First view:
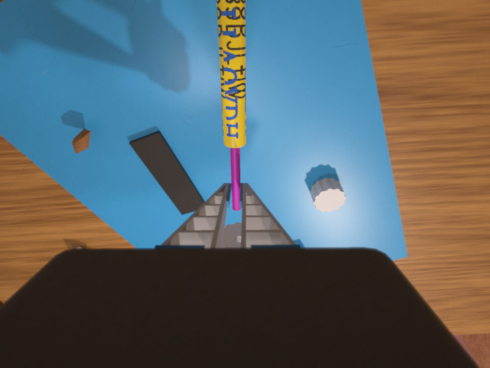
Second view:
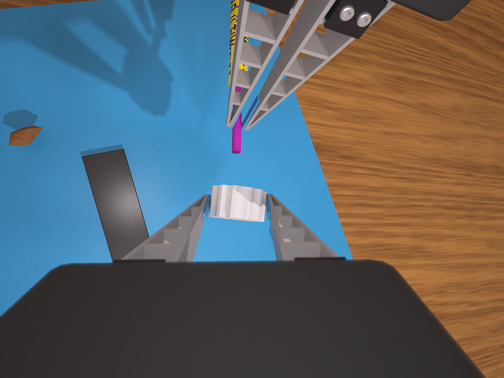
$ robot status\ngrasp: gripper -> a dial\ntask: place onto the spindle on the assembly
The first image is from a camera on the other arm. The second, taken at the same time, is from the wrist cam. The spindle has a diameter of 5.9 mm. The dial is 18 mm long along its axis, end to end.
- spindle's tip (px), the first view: (236, 208)
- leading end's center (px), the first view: (239, 239)
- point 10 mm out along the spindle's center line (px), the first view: (236, 219)
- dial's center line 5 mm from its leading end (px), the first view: (239, 243)
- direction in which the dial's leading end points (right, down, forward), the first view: [0.04, -0.79, -0.62]
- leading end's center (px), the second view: (239, 189)
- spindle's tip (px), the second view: (236, 152)
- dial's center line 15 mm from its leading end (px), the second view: (236, 214)
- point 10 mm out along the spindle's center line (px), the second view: (235, 167)
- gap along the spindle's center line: 24.9 mm
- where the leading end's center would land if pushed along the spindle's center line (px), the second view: (240, 151)
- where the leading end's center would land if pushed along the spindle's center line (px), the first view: (238, 211)
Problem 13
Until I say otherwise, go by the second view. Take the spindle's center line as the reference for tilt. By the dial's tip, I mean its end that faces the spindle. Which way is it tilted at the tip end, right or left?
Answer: right
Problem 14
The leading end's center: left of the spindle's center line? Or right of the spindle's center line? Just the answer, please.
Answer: right
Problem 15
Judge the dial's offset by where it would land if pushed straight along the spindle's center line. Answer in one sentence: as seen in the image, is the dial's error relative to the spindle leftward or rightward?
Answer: Its error is rightward.
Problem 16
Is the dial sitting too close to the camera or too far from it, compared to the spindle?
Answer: Too close
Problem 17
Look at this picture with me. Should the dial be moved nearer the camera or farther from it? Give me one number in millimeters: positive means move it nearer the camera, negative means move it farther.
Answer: -2.5 mm
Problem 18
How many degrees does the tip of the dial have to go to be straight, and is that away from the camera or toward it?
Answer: 5°, away from the camera
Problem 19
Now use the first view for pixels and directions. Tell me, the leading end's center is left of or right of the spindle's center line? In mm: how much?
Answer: right, 1.4 mm
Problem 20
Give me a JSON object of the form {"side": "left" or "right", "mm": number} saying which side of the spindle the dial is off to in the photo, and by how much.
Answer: {"side": "right", "mm": 1.4}
